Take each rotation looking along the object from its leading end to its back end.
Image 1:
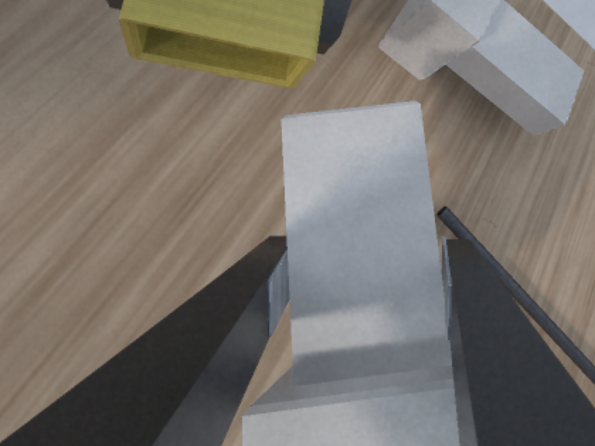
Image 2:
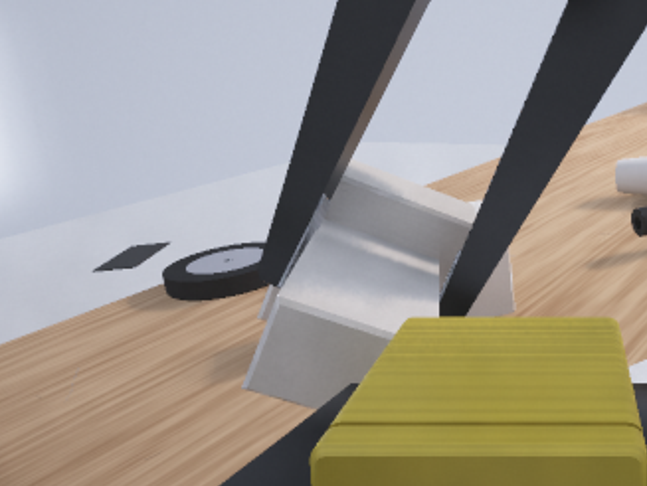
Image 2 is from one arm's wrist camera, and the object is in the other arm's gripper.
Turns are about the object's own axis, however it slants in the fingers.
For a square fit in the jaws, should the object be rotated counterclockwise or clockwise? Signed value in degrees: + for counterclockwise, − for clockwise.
0
